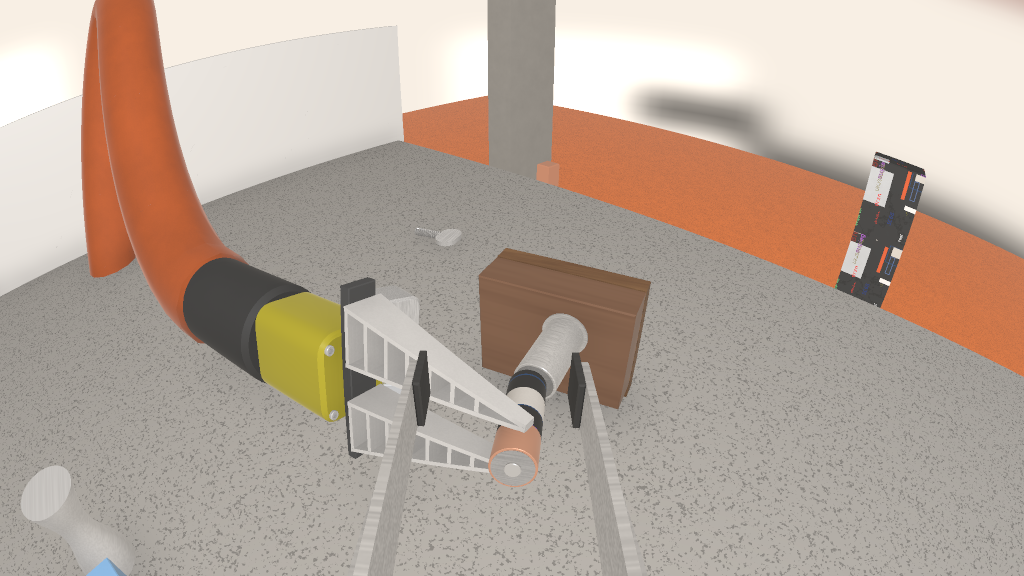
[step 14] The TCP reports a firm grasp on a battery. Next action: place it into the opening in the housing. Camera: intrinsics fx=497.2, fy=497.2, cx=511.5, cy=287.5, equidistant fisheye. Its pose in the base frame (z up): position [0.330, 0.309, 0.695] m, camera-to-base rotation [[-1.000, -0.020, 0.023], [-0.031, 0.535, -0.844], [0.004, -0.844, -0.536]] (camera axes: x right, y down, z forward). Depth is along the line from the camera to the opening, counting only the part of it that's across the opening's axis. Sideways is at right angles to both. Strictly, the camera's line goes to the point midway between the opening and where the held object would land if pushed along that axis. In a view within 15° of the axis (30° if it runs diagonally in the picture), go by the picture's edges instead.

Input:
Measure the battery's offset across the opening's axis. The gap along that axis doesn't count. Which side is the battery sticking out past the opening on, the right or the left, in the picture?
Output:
left

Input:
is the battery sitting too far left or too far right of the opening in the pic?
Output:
too far left

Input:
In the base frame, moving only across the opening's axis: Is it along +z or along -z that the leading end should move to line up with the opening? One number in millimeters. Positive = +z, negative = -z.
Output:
0

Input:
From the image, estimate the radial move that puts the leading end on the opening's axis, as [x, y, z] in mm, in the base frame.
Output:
[-1.7, 0.7, 0.0]

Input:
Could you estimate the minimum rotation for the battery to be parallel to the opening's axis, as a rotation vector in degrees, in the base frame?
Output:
[-14, 6, -18]

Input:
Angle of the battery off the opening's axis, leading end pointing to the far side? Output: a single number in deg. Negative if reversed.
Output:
22

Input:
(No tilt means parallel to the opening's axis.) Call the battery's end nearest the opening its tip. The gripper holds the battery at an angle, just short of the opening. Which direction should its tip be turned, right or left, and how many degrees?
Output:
Right, 11 degrees

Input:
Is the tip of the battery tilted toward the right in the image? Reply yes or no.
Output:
no
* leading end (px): (527, 386)
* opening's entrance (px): (534, 382)
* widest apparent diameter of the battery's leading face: 38 px
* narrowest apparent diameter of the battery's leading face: 33 px
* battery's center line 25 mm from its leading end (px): (522, 413)
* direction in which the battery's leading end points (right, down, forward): [0.11, -0.29, 0.95]
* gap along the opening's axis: 4 mm
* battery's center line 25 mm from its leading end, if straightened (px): (504, 421)
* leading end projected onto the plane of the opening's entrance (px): (531, 381)
